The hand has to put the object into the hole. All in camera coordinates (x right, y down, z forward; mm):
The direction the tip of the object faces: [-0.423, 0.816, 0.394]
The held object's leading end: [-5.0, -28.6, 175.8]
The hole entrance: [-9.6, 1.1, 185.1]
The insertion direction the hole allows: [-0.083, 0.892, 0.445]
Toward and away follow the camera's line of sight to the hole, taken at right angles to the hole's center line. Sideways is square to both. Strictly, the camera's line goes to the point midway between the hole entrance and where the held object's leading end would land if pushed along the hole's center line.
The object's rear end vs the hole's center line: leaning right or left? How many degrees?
right, 20.3°
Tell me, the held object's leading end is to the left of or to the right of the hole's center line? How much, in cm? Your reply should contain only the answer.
right, 0.21 cm
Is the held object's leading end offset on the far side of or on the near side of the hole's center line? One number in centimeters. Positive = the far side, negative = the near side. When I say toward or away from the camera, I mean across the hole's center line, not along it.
0.49
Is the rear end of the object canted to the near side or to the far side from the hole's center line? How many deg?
far side, 0.5°
